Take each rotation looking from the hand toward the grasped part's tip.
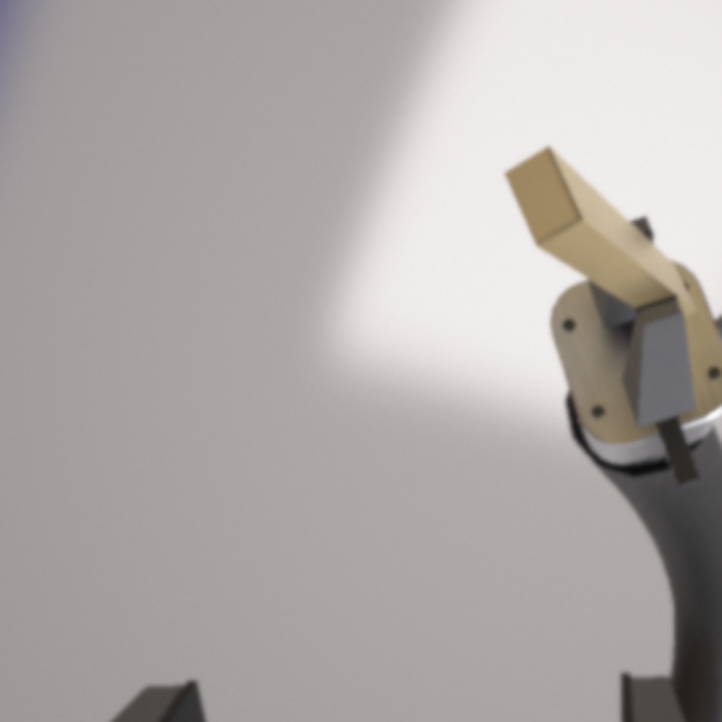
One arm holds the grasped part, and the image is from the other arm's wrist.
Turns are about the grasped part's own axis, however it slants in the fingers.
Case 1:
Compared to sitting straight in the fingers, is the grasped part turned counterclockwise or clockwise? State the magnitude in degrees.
Clockwise, 5 degrees
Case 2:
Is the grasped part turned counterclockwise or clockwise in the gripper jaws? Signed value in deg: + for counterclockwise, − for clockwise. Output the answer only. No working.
-5
